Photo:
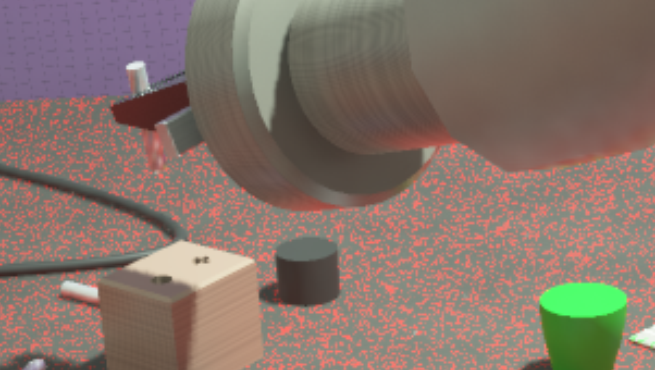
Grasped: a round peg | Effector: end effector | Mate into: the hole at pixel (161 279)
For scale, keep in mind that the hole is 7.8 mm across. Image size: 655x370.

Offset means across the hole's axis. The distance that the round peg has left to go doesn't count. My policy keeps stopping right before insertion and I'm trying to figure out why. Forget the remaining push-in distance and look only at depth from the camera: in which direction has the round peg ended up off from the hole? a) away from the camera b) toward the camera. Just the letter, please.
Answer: a

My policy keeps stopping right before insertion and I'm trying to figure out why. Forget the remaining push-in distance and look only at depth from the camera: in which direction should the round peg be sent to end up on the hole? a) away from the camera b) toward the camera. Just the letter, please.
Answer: b

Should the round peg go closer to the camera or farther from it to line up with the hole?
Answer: Closer

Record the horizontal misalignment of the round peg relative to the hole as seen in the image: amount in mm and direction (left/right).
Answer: 3.3 mm right

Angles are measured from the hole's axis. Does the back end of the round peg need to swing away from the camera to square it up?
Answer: Yes

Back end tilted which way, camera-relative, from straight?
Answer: Toward the camera.

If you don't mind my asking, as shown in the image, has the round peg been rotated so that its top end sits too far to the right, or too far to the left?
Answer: Its top end sits 6° too far to the left.

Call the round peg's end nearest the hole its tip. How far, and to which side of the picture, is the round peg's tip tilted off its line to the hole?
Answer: 6° to the right
